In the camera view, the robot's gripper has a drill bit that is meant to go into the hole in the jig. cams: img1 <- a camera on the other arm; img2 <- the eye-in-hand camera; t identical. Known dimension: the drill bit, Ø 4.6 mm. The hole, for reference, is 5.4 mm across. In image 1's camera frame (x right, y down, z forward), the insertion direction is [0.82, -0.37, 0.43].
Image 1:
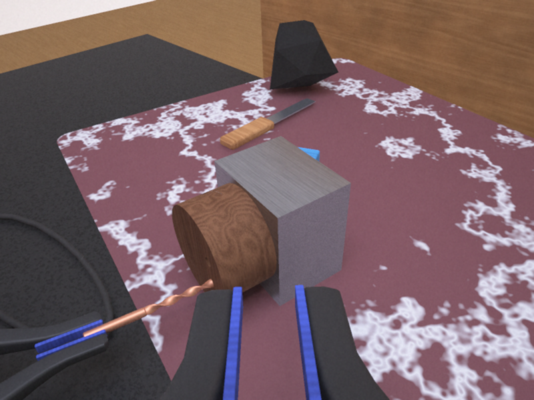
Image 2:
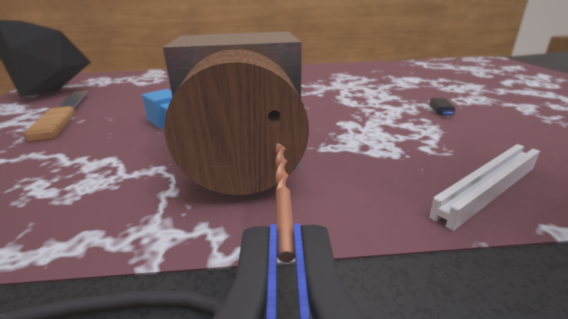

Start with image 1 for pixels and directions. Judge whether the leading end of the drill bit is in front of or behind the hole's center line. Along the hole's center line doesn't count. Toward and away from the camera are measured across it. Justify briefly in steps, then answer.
Image 1: leading end at [212, 282], hole at [207, 262]
Image 2: leading end at [280, 146], hole at [274, 116]
Let g be the gap along the axis, d the offset away from image 1's camera, and s the offset downward in image 1
s ≈ 10.6 mm
In image 1 it looks 2.5 mm out along the axis: 0.97 g + 0.25 d - 0.01 s = 2.5
In image 2 it looks -0.6 mm across the axis (right is positive): -0.79 d + 0.61 s = -0.6
Solving: g = 0.4 mm, d = 8.9 mm
Answer: behind

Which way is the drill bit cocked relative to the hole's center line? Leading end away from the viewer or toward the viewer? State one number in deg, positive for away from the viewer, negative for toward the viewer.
-3

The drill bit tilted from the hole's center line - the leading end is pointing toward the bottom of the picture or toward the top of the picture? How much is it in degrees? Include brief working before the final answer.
Leading end at [212, 282]
50 mm back along its center line: [116, 323]
If it were straight, that would be at [119, 330]
The difference has a component of 7.7 px toward the top of the picture
At about 2.11 px/mm, that's 7.7 / 2.11 = 3.6 mm
Its tail end leans asin(3.6 / 50) = 4° that way, so its leading end points toward the bottom of the picture
Answer: down, 4°

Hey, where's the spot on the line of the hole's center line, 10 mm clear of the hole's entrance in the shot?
[190, 270]

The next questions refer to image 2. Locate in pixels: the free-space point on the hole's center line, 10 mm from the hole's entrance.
[276, 125]

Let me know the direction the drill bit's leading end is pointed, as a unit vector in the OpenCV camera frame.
[-0.03, -0.45, 0.89]

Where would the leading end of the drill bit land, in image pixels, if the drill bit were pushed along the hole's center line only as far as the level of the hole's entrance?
[280, 146]

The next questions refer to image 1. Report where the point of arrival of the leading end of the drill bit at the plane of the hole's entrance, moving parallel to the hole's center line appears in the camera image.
[213, 282]

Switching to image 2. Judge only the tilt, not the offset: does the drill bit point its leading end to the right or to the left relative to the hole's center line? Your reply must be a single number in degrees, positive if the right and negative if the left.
5

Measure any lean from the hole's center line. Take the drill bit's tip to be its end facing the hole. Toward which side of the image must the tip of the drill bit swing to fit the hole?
Left
